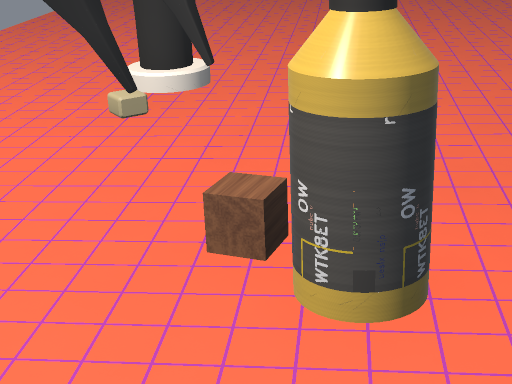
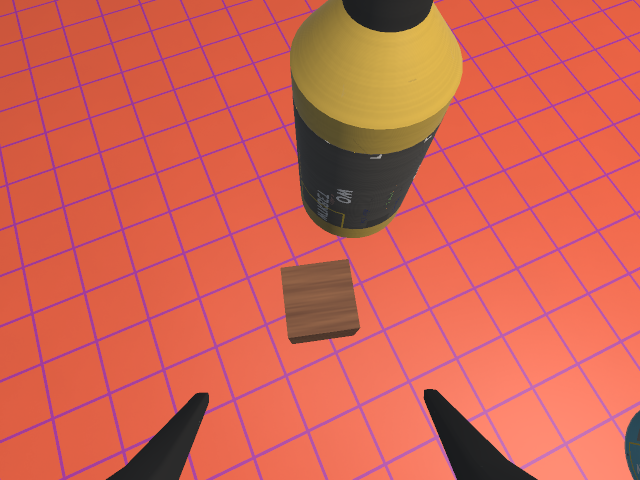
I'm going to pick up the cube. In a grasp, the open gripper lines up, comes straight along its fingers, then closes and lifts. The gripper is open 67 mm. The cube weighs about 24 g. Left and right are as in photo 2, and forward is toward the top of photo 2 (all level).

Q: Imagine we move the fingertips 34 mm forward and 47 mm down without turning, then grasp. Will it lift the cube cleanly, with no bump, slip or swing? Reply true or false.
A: false

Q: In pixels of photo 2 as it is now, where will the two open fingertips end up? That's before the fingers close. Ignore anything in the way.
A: (244, 312) and (391, 310)

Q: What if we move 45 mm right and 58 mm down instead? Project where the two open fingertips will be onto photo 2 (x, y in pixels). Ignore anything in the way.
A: (342, 391) and (490, 389)

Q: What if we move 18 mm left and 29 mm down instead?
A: (180, 394) and (356, 391)

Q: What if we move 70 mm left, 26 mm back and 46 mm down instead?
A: (56, 463) and (225, 460)

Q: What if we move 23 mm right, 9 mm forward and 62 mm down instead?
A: (294, 371) and (436, 369)

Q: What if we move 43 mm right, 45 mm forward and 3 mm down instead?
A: (343, 261) and (529, 259)

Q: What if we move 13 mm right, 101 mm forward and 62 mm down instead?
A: (280, 194) and (402, 193)
